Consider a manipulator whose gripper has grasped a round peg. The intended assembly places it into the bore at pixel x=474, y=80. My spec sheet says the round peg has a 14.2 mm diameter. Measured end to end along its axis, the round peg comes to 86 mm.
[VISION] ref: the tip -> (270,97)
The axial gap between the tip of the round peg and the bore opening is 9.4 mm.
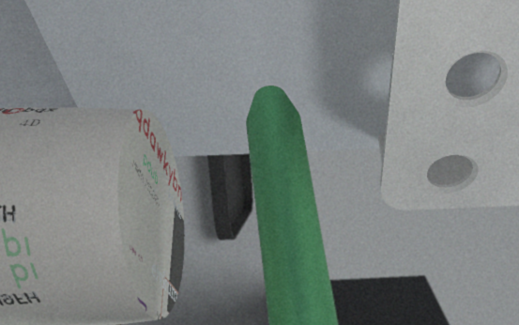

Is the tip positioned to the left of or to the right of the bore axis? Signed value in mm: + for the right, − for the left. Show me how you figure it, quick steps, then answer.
Tip at (270,97), bore at (474,80)
Gap along the axis ≈ 9.4 mm
Pushed straight in, it lands at (270,76)
Its miss has a component of 200.3 px to the left
Scale that way ≈ 3.6 px/mm
Offset = 200.3 / 3.6 = 55.6 mm
So: -55.6

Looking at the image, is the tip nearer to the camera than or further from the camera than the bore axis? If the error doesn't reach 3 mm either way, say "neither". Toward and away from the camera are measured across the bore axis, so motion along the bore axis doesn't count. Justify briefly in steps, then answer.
Tip at (270,97), bore at (474,80)
Gap along the axis ≈ 9.4 mm
Pushed straight in, it lands at (270,76)
Its miss has a component of 44.6 px nearer to the camera
Scale that way ≈ 3.03 px/mm
Offset = 44.6 / 3.03 = 14.7 mm
So: nearer

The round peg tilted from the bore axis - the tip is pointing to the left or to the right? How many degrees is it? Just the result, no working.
left, 5°

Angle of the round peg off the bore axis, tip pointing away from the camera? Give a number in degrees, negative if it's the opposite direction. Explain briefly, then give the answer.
If it were straight, the round peg would be seen about 37° from end-on
It's seen about 46° from end-on
Its back end leans 46 - 37 = 9° further from the camera, so its tip points nearer to the camera
So: -9
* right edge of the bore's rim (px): (502,75)
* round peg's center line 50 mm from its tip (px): (294,264)
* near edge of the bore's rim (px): (474,56)
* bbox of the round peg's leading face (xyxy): [253, 85, 286, 109]
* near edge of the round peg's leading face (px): (265,86)
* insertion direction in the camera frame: [-0.06, -0.81, 0.58]
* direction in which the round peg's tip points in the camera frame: [-0.17, -0.88, 0.45]
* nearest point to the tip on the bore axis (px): (481,101)
